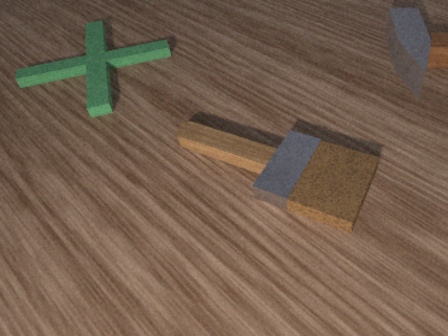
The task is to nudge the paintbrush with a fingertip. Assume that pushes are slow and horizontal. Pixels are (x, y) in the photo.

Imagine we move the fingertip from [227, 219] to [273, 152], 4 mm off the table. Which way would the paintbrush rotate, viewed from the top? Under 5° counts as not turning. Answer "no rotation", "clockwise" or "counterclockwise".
clockwise
